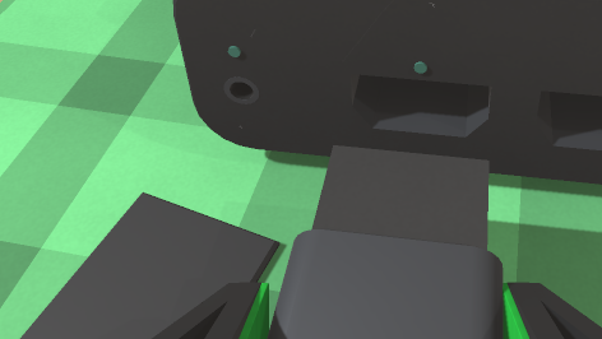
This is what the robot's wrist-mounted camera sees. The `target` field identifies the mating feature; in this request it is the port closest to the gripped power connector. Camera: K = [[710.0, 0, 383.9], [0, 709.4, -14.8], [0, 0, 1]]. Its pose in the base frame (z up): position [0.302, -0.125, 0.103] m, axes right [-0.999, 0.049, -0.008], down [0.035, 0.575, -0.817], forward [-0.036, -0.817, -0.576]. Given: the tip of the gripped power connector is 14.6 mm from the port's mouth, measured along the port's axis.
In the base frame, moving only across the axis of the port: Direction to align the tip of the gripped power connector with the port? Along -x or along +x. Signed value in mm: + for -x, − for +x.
0.0
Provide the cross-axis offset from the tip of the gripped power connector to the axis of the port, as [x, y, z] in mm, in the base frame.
[0.0, 0.0, 0.1]
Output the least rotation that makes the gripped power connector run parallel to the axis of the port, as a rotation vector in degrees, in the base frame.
[0, 0, 0]
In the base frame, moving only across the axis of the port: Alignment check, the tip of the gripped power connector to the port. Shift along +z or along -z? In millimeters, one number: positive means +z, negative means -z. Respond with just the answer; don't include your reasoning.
+0.1
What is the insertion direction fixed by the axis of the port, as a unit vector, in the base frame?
[-0.19, -0.98, 0.00]
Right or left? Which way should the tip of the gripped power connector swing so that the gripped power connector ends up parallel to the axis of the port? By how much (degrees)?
0°
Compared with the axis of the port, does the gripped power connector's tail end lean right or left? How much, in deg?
0°
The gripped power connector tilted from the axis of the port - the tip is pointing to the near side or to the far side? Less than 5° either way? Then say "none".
none
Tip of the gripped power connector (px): (409, 178)
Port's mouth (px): (419, 107)
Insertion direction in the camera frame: [0.14, -0.57, 0.81]
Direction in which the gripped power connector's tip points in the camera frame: [0.13, -0.57, 0.81]
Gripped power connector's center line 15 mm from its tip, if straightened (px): (397, 270)
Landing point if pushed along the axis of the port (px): (419, 107)
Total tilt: 0°
